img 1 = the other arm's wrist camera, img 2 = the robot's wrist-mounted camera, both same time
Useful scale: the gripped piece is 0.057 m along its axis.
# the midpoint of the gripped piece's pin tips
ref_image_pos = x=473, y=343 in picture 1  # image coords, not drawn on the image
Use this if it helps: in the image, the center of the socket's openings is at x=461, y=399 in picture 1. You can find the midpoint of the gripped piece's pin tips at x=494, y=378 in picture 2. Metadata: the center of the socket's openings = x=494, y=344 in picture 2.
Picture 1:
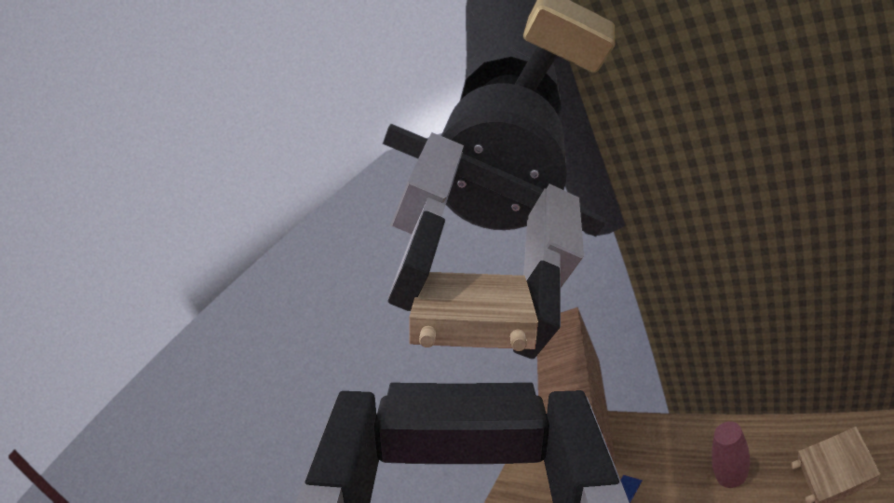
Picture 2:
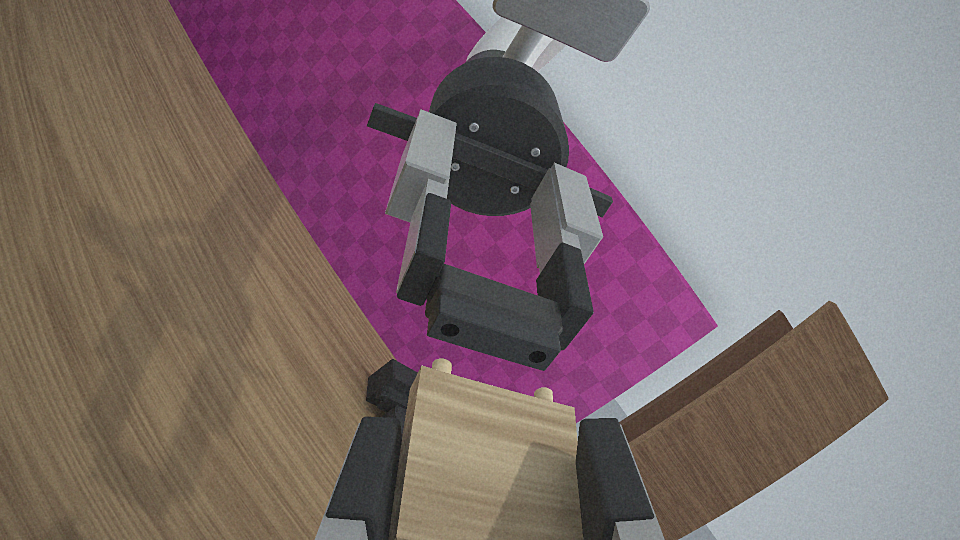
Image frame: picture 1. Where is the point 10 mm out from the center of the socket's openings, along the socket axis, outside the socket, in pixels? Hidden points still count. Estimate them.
x=461, y=382

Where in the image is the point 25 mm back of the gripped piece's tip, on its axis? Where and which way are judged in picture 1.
x=473, y=313

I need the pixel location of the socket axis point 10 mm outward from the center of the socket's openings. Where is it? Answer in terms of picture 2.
x=494, y=367

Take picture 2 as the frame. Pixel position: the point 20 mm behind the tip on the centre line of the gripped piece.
x=492, y=435

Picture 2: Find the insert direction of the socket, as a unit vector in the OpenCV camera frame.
[0.02, -0.63, 0.77]

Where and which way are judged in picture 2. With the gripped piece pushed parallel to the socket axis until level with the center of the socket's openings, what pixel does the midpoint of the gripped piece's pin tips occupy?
x=493, y=324

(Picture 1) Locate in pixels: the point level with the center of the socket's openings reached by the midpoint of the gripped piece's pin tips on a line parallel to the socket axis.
x=474, y=376

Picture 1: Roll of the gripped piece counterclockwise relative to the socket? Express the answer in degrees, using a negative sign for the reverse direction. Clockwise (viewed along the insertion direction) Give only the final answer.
2

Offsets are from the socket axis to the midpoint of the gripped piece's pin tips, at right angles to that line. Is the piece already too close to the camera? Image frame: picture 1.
Yes

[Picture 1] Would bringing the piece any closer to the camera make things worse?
Yes

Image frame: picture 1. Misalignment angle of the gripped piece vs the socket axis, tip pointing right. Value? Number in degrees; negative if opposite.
-2

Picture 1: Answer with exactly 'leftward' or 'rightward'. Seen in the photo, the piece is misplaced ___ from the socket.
rightward

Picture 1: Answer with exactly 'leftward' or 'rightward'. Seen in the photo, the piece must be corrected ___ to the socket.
leftward

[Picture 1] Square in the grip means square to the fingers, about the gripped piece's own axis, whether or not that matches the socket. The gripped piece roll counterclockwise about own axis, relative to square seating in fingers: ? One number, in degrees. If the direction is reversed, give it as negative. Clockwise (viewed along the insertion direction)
-22
